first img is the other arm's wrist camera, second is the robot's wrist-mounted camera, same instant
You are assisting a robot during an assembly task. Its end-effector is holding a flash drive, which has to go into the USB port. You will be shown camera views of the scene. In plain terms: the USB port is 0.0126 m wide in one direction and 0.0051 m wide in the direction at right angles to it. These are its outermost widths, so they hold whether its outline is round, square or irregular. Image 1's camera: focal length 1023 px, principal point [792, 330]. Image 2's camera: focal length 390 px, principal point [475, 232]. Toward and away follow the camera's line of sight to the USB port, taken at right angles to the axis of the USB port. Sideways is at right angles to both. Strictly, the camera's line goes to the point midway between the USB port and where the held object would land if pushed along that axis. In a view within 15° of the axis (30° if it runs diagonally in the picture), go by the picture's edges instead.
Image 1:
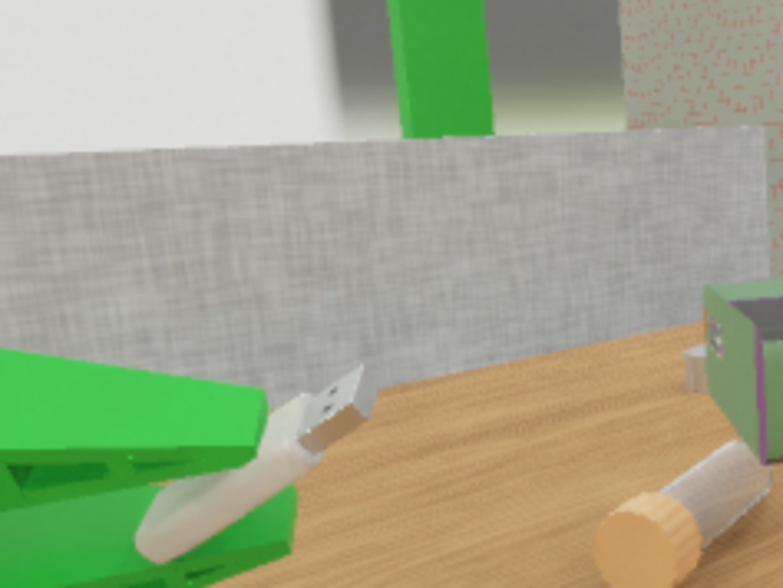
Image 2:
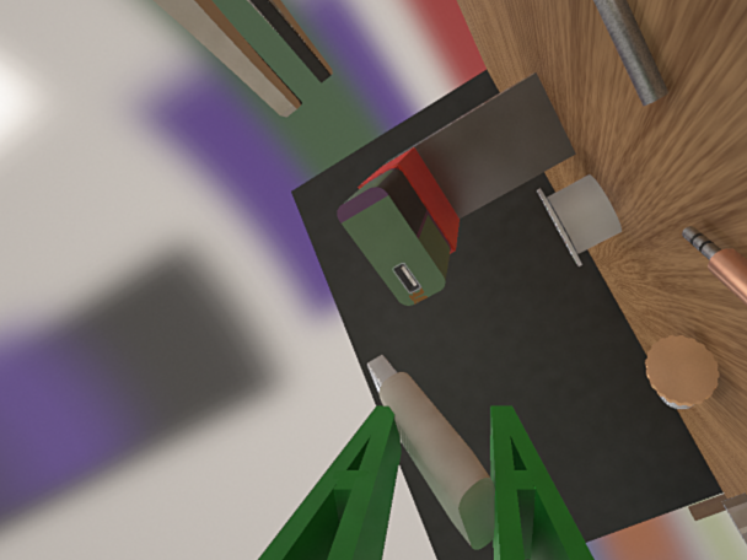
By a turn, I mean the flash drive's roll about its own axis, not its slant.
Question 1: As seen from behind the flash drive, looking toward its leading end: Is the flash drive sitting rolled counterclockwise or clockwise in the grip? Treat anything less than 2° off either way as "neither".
counterclockwise
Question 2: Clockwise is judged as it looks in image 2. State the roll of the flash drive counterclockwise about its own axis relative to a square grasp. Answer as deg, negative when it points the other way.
14
